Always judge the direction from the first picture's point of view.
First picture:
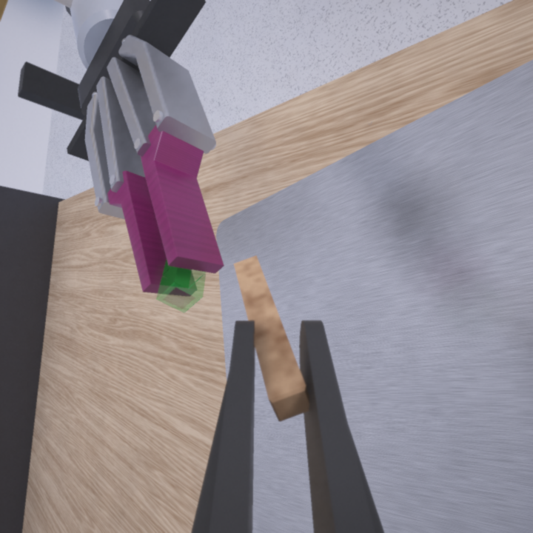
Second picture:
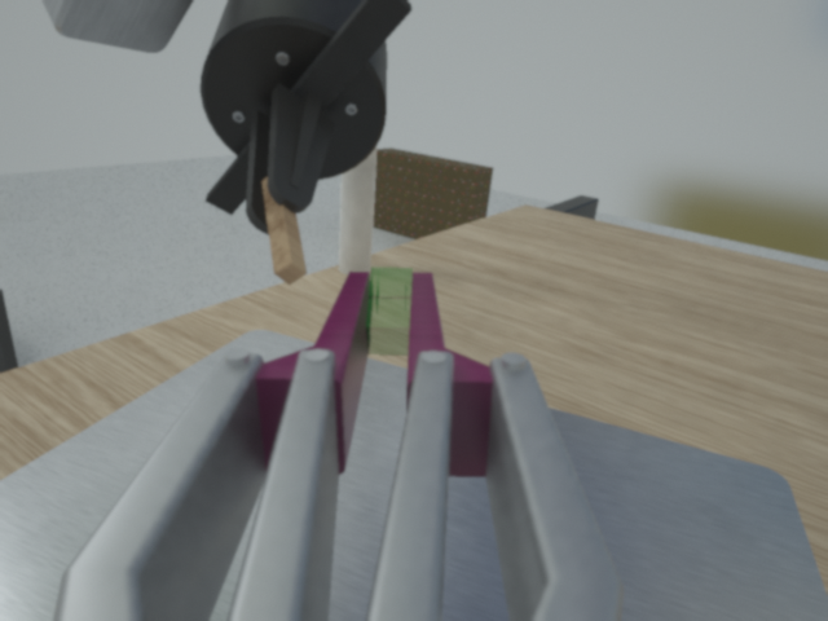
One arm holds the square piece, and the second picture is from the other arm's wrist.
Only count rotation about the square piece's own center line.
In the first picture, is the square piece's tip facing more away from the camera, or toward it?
Away

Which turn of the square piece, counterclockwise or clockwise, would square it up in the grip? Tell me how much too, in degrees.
Clockwise, 17 degrees
